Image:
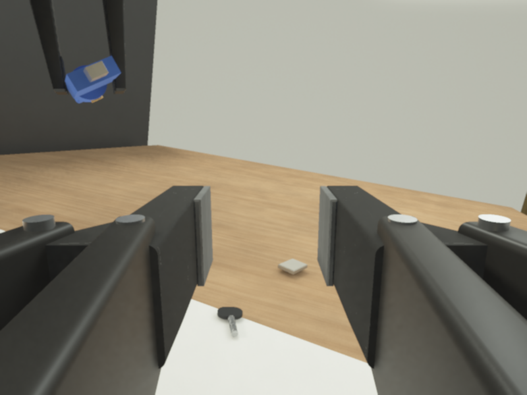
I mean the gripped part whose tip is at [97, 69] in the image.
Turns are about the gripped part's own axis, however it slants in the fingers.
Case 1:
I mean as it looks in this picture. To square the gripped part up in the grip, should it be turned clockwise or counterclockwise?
Clockwise

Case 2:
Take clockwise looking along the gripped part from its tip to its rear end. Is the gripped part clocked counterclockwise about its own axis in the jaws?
Yes
